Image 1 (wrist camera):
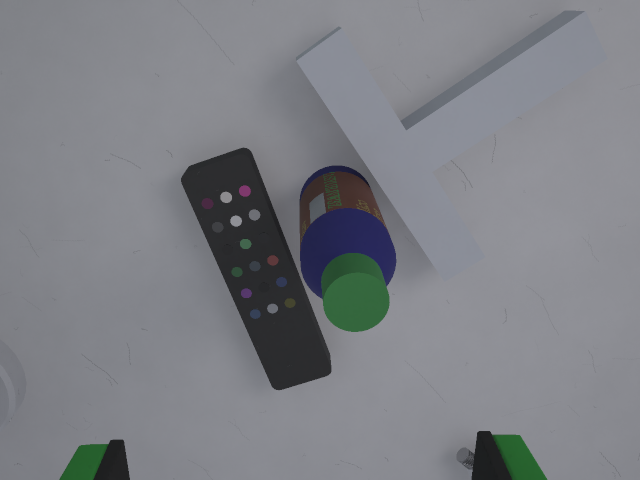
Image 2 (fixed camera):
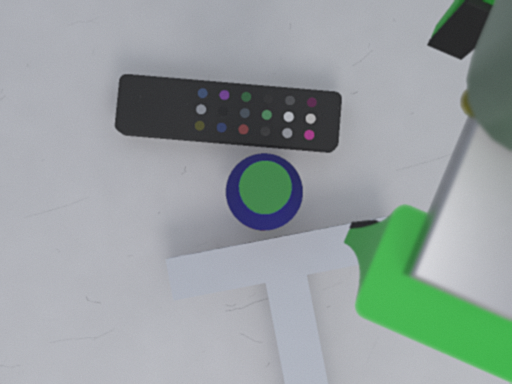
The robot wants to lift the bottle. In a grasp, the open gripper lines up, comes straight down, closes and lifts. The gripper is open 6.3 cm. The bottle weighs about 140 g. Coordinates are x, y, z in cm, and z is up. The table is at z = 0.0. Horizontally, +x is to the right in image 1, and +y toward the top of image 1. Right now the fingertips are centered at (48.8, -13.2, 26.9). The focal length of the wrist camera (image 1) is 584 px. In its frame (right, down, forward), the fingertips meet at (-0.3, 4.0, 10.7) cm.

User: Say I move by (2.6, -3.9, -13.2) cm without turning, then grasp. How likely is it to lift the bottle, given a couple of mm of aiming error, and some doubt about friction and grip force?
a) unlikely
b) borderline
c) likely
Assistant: b

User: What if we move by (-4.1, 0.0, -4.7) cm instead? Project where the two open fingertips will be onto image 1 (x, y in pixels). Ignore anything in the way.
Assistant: (14, 333) and (263, 329)

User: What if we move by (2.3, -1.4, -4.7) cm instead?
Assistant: (271, 376) and (505, 372)

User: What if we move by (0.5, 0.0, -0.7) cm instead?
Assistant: (164, 437) and (488, 430)

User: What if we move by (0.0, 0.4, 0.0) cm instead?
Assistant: (125, 447) and (475, 439)

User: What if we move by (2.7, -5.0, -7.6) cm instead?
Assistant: (288, 416) and (474, 411)
